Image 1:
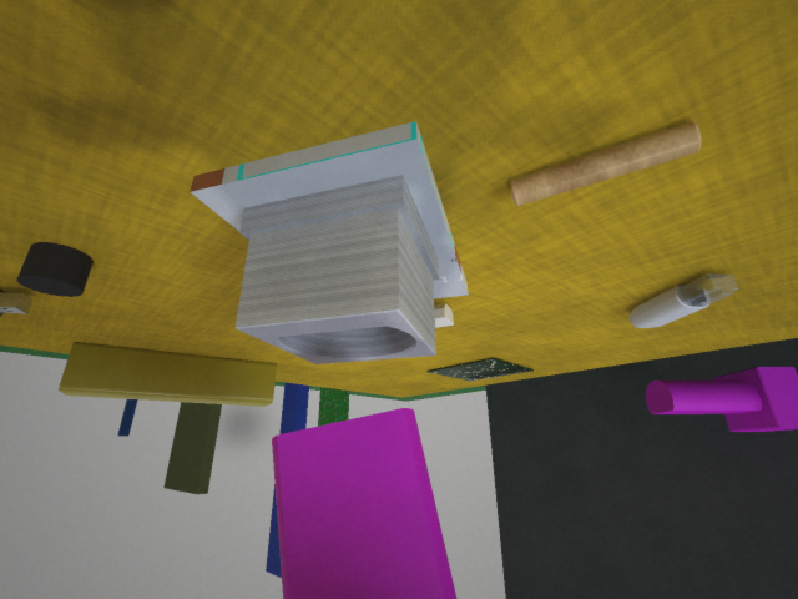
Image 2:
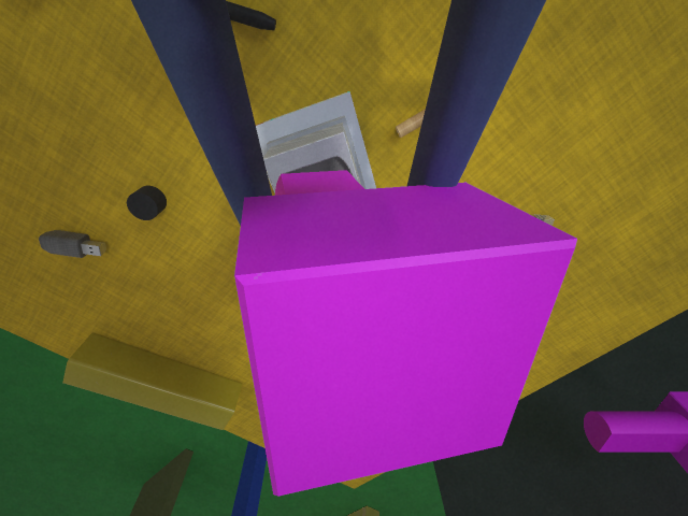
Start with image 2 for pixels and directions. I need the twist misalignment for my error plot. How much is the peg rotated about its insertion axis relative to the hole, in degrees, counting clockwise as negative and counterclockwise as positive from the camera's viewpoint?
-18°

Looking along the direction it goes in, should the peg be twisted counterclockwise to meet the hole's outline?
Yes.

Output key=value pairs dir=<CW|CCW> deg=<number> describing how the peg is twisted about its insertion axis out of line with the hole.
dir=CW deg=18

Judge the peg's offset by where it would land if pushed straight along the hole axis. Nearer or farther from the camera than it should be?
nearer

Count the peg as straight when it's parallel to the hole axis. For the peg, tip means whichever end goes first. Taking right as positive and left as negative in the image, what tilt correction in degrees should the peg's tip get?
11°

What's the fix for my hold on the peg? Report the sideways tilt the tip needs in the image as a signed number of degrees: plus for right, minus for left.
11°

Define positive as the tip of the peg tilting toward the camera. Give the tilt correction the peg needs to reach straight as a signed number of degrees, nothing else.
5

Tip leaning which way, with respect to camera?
Away from the camera.
